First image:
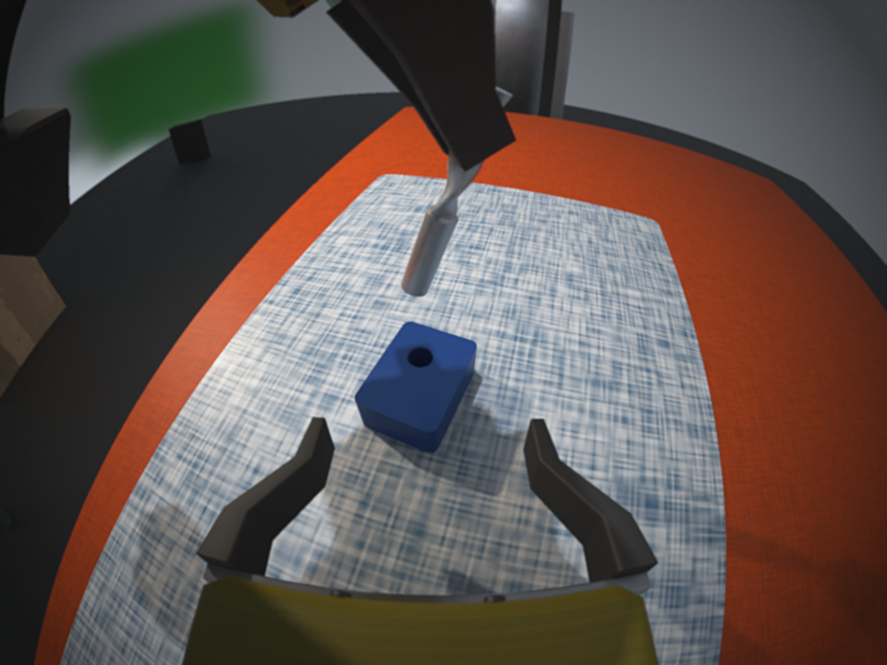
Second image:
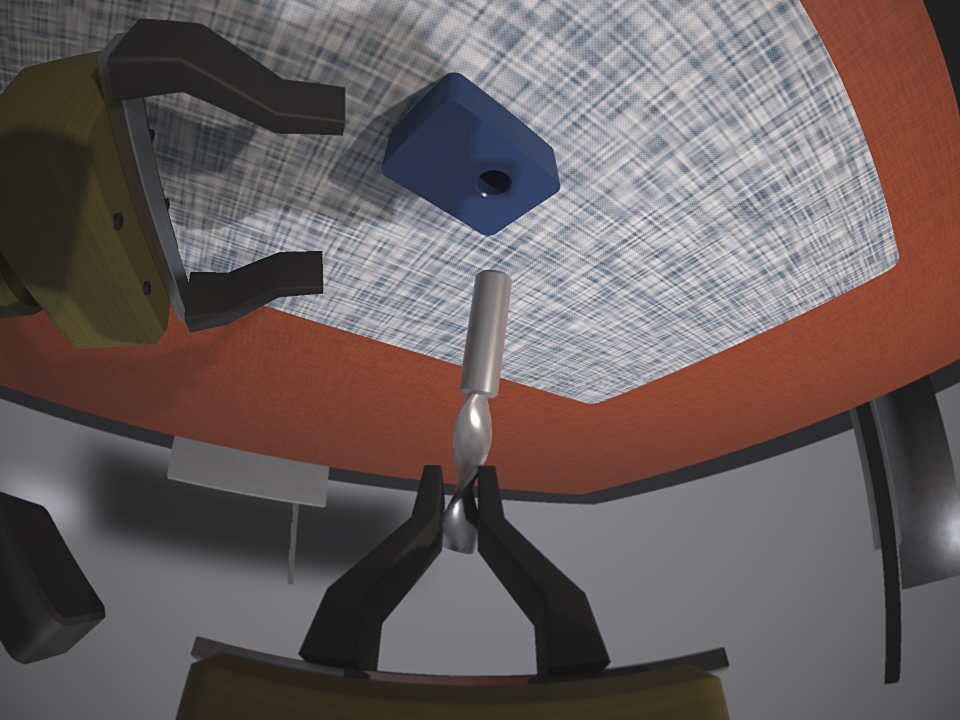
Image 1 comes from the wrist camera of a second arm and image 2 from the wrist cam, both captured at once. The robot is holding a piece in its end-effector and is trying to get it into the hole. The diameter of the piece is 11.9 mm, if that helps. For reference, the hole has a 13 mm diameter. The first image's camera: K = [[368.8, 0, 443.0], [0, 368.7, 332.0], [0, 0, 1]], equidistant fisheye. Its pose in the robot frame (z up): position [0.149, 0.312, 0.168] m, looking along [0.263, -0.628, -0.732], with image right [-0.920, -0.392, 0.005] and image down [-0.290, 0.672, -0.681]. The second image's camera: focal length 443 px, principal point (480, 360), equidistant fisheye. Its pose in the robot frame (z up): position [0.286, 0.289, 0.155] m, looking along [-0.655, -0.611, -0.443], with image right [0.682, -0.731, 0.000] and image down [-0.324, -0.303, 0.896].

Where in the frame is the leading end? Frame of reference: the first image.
(413, 288)

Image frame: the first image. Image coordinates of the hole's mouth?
(420, 356)

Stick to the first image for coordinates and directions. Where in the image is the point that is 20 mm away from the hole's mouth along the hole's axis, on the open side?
(419, 329)

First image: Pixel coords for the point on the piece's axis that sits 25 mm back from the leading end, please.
(431, 242)

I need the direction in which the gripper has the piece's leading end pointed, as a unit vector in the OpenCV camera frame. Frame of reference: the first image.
[-0.32, 0.62, 0.71]

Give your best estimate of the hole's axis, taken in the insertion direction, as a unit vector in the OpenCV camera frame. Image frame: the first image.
[-0.01, 0.68, 0.73]

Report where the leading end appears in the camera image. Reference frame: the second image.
(494, 275)

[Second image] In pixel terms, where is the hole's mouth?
(493, 184)

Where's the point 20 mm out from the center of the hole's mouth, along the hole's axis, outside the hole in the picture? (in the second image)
(494, 220)

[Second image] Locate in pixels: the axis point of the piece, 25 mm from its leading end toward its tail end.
(483, 351)

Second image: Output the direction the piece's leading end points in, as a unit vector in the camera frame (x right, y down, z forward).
[0.14, -0.98, 0.16]

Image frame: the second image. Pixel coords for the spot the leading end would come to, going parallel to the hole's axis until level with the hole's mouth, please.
(491, 181)

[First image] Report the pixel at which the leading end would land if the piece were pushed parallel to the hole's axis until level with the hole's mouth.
(418, 358)

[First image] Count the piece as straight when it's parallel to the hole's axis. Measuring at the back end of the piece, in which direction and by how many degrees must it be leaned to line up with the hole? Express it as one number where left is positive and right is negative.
+18°

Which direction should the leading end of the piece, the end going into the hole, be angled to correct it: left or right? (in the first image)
right

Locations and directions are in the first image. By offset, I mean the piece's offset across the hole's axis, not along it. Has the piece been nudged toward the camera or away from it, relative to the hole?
Toward it

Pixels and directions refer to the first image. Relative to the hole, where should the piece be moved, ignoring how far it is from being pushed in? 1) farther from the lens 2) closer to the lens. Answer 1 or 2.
1

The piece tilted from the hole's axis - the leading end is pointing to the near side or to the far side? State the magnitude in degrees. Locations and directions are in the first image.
far side, 4°

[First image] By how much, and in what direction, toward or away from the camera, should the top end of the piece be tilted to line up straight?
4° away from the camera

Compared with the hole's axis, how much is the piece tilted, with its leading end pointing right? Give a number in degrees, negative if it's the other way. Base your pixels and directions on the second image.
8

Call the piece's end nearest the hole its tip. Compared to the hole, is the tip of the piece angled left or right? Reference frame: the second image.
Right.
